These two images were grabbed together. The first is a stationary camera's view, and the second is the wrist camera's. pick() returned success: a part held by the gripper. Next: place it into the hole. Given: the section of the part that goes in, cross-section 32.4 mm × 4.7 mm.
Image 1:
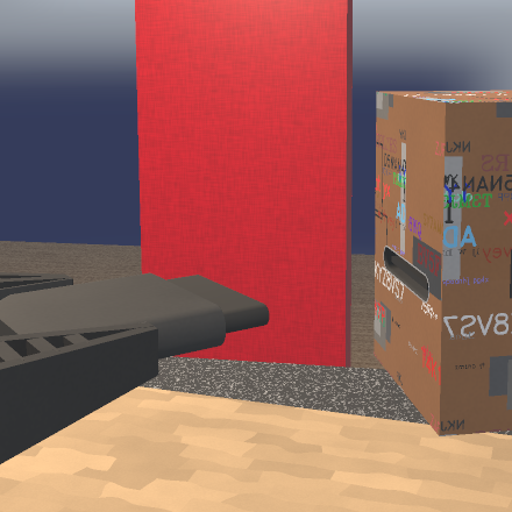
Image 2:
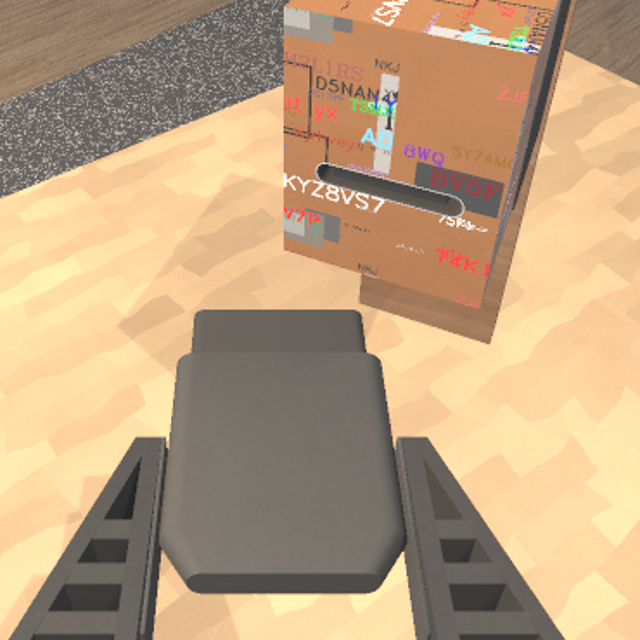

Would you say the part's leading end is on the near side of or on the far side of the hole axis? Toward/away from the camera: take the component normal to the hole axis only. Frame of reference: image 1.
far side

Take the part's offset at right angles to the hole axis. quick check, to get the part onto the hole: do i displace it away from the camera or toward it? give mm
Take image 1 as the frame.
toward the camera, 10.8 mm

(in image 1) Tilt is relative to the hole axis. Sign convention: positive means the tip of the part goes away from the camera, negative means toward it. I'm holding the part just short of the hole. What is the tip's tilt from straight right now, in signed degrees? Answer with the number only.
24.0

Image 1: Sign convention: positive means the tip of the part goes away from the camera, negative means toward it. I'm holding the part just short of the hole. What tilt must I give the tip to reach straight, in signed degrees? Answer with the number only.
-24.0

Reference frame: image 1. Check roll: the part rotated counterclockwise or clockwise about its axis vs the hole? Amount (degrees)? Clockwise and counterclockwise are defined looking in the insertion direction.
0.9 degrees clockwise

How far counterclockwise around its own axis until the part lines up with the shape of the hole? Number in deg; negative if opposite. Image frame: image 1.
0.9

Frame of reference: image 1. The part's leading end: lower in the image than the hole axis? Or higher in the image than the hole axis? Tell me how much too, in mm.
3.8 mm lower

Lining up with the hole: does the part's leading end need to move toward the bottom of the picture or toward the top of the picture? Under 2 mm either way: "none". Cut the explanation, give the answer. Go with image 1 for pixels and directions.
up

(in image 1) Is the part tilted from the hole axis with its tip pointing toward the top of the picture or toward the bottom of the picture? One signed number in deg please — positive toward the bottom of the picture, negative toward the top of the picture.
-6.2

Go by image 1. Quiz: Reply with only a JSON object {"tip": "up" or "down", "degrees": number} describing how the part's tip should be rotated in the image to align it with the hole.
{"tip": "down", "degrees": 6.2}
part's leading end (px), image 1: (230, 298)
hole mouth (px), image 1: (404, 272)
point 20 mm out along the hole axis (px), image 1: (316, 276)
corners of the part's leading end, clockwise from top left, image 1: (196, 272), (269, 305), (269, 327), (196, 292)
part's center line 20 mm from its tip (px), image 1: (149, 313)
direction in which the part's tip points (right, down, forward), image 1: [0.81, -0.07, 0.58]
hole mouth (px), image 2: (387, 189)
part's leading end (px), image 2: (278, 317)
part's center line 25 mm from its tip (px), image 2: (280, 429)
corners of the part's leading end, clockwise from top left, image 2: (195, 308), (361, 308), (359, 325), (196, 325)
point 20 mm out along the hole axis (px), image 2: (357, 247)
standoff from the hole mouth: 37.8 mm
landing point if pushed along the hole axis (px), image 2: (345, 201)
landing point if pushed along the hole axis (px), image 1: (392, 289)

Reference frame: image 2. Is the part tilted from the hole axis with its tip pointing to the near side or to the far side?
far side

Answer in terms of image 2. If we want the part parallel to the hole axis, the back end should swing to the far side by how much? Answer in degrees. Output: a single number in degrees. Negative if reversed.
8.3
